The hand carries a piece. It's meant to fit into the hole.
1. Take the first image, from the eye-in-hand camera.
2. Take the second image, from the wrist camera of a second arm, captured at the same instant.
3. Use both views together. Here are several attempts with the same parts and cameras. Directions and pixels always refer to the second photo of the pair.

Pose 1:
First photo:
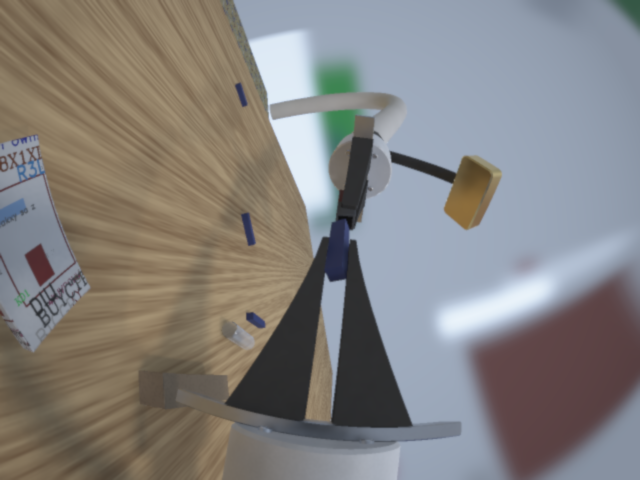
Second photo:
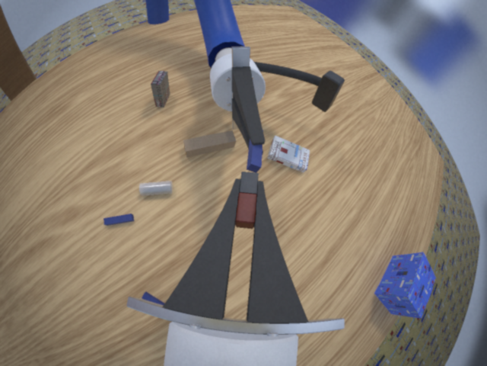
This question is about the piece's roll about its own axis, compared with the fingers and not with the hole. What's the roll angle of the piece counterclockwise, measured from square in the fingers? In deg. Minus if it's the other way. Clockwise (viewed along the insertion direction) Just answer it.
22
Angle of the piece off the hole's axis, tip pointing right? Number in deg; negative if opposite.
0
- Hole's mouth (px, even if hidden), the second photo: (249, 176)
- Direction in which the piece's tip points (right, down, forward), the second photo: [-0.09, 0.84, -0.54]

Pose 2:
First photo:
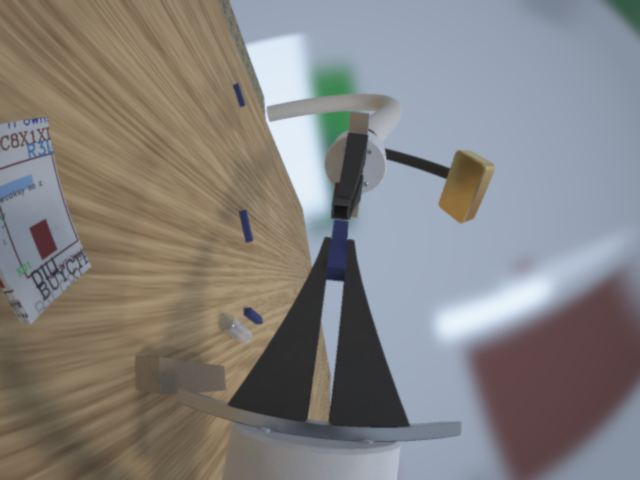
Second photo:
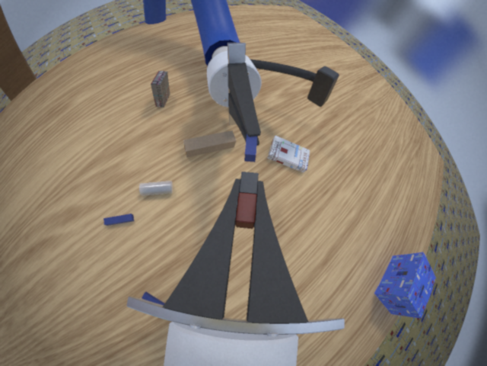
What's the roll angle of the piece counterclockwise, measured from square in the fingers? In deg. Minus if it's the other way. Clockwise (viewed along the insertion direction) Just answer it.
0
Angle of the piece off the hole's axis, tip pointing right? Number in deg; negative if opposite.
1
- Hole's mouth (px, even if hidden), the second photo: (249, 176)
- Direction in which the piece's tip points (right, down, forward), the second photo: [-0.08, 0.83, -0.55]

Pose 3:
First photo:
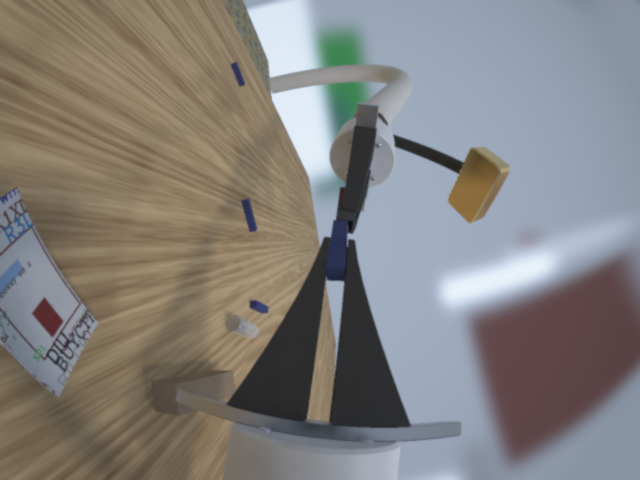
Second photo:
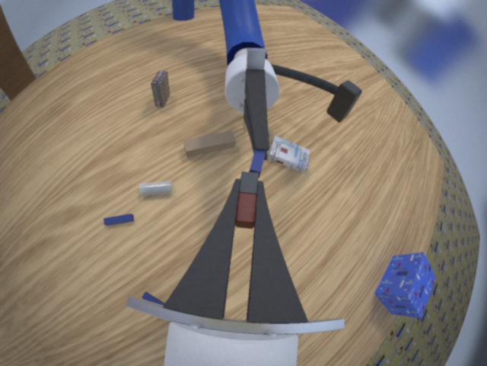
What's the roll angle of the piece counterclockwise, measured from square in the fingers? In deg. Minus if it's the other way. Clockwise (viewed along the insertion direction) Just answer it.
5
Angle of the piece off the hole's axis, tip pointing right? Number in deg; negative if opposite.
-8
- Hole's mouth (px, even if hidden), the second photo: (249, 176)
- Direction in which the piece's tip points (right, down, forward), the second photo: [-0.22, 0.82, -0.52]
